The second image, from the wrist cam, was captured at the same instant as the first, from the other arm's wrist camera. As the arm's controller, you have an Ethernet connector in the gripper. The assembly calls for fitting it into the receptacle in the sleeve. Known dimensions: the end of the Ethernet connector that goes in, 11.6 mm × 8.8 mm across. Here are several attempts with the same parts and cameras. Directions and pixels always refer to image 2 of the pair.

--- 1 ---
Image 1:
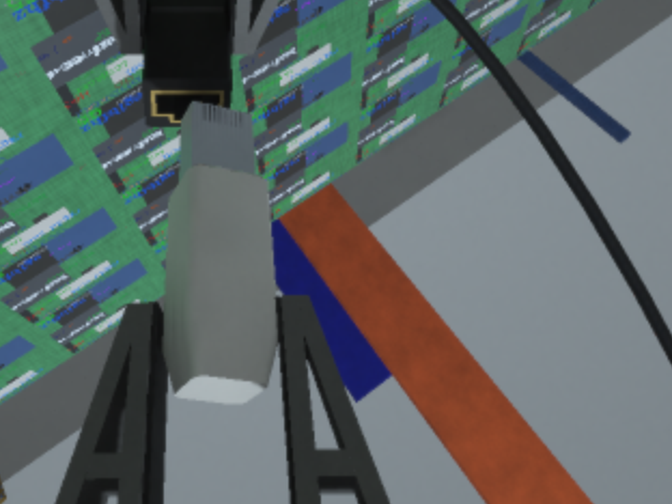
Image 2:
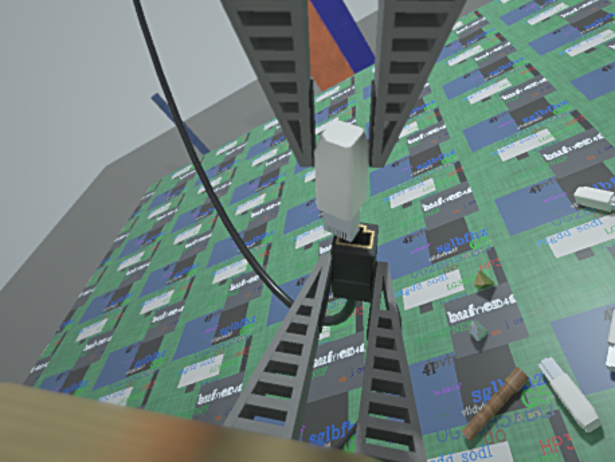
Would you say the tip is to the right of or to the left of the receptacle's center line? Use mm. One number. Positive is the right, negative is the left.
-5.2
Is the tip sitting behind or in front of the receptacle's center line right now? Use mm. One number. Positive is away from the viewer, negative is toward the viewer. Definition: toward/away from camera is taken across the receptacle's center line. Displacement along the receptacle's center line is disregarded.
1.5
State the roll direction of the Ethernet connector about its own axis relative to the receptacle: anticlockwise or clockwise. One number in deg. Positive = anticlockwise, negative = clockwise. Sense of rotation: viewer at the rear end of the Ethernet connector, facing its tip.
-19
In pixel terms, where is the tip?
x=341, y=230

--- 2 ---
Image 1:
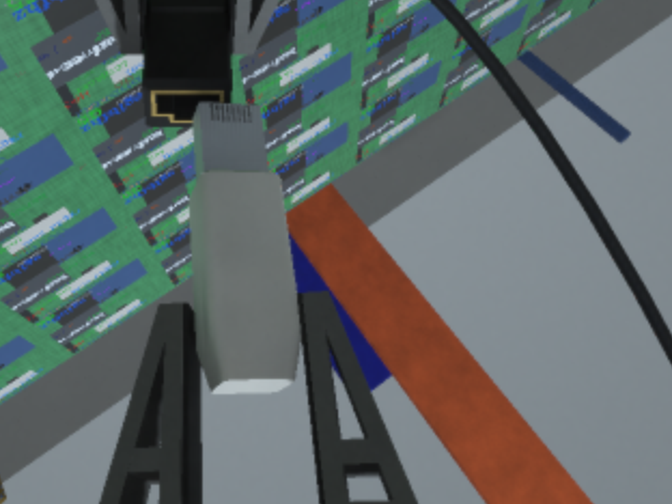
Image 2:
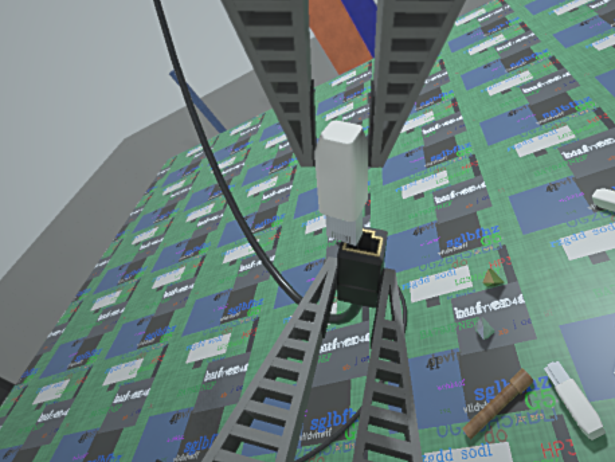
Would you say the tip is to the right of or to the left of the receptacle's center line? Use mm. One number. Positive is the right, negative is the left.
-6.8
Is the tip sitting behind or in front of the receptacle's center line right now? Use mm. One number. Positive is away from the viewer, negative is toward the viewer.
2.9
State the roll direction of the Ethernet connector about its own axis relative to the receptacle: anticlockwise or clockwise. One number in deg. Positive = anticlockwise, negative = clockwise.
-10
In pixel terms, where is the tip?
x=344, y=235

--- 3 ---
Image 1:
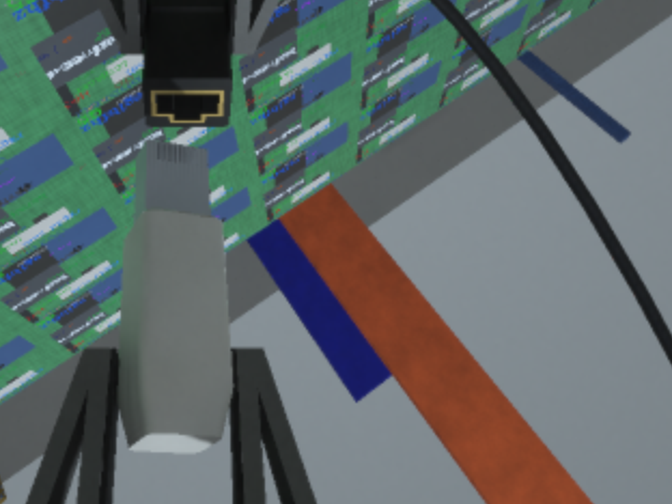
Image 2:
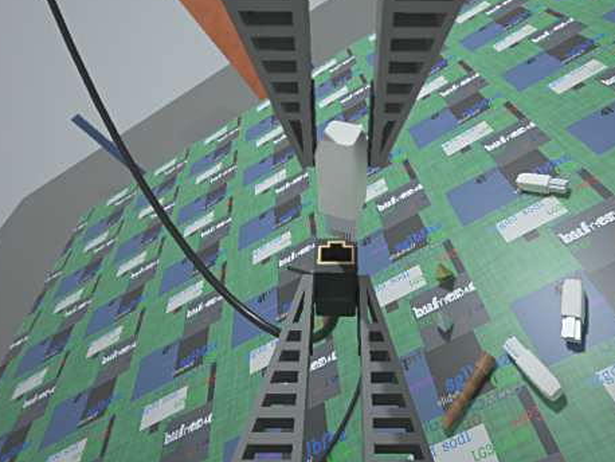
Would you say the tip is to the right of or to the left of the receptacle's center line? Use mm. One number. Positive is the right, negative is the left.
2.9
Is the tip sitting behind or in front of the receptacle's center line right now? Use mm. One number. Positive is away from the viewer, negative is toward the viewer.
4.2
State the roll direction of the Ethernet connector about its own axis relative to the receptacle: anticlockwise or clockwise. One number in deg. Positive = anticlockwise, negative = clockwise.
-20
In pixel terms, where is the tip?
x=344, y=231

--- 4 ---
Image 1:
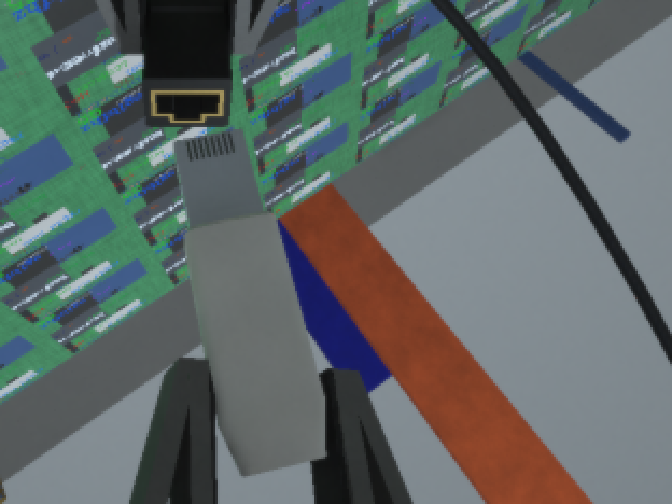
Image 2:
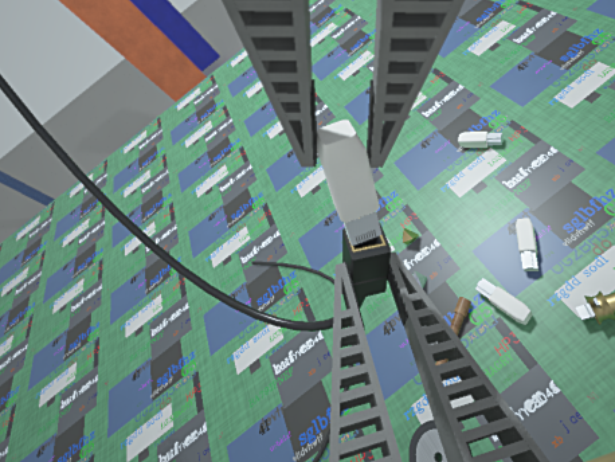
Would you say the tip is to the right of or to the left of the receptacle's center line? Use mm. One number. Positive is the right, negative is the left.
-1.0
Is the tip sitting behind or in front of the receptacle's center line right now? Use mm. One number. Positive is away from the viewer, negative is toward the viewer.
-7.1
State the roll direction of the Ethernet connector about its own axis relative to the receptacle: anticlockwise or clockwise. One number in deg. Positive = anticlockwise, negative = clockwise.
2
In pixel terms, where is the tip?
x=364, y=234

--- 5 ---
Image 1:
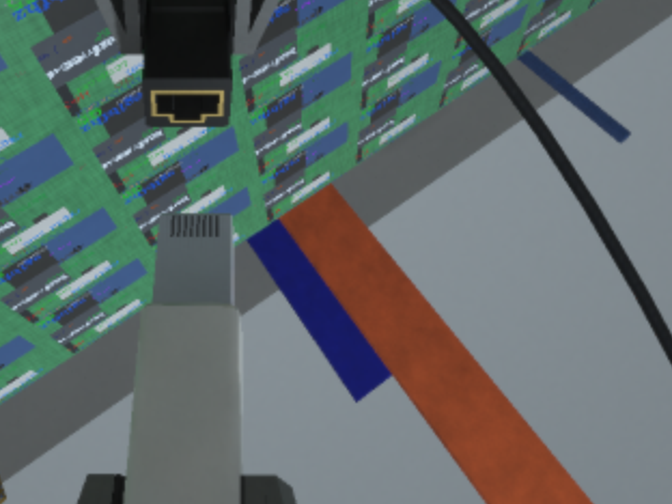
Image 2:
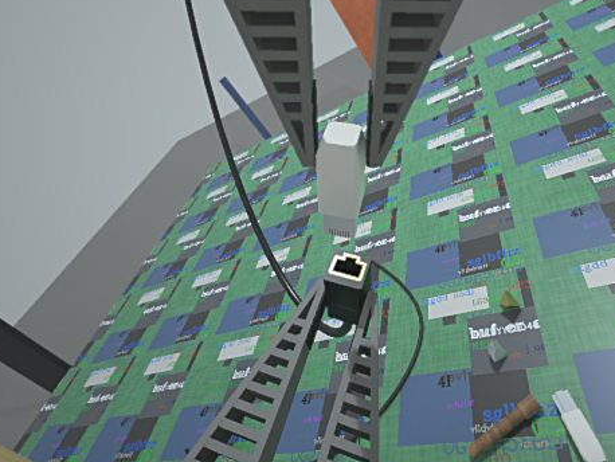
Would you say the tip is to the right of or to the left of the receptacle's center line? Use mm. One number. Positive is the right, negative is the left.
-1.6
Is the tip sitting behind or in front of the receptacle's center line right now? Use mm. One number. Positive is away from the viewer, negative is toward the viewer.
0.3
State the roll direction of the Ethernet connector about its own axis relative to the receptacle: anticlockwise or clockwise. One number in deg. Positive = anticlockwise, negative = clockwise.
6
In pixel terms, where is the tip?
x=341, y=230
